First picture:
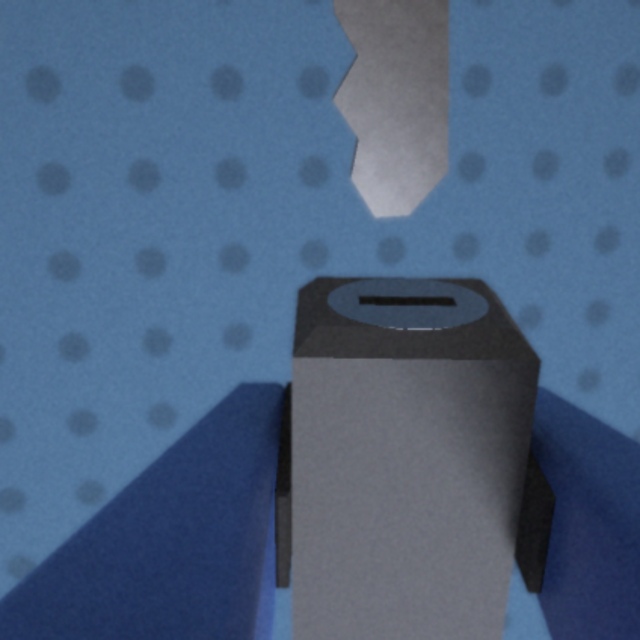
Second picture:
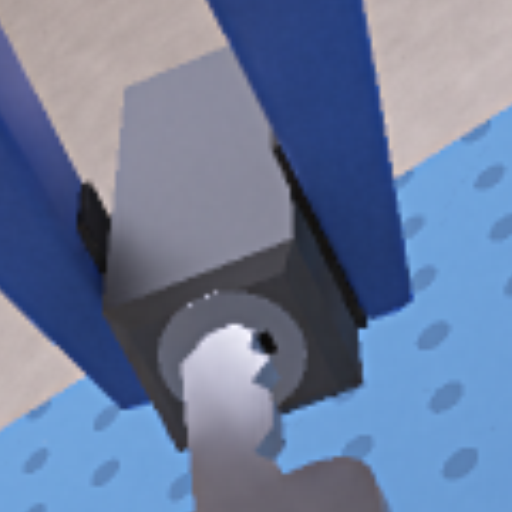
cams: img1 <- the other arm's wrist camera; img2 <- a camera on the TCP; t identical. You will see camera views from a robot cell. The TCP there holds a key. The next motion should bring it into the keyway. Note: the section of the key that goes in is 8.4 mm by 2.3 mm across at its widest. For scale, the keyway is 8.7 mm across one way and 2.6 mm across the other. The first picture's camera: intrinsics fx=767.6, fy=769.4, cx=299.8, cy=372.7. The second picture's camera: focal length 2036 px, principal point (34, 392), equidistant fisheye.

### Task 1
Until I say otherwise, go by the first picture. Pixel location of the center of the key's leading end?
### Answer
(390, 212)

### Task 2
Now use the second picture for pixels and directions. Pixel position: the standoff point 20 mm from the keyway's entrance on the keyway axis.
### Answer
(232, 474)

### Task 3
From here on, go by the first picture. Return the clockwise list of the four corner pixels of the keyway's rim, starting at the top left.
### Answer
(358, 296), (453, 297), (457, 306), (359, 305)

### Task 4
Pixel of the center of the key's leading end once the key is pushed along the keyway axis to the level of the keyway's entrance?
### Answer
(384, 329)

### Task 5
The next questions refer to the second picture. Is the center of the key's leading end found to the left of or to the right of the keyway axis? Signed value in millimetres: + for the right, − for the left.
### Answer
-0.5

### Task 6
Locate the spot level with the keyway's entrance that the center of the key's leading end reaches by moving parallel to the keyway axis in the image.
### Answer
(226, 287)

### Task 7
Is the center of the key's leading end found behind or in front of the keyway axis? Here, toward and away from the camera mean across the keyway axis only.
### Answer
in front

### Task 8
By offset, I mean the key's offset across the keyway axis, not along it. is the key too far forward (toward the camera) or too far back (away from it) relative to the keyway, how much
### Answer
too far forward, 7.7 mm

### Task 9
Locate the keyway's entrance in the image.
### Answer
(232, 356)

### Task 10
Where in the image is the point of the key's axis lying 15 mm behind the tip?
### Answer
(237, 422)

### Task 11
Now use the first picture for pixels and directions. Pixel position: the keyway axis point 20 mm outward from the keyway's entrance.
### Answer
(422, 62)

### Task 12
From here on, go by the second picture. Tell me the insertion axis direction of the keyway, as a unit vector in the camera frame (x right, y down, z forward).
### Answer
[0.08, -0.54, 0.84]

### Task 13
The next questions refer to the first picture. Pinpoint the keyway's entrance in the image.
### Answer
(407, 301)

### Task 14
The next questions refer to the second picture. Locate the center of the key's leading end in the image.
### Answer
(226, 339)

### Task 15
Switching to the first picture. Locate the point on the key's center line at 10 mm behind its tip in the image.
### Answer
(386, 73)

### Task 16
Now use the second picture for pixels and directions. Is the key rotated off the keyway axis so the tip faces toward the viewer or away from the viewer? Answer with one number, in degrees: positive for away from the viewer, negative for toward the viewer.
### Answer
+3.0

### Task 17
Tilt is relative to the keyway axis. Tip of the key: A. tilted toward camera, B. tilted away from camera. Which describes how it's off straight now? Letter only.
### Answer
B

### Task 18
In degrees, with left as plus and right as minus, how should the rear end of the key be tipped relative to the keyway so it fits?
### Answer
+3.7°

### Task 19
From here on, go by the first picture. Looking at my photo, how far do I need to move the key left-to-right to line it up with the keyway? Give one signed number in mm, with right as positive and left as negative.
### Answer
+1.8 mm
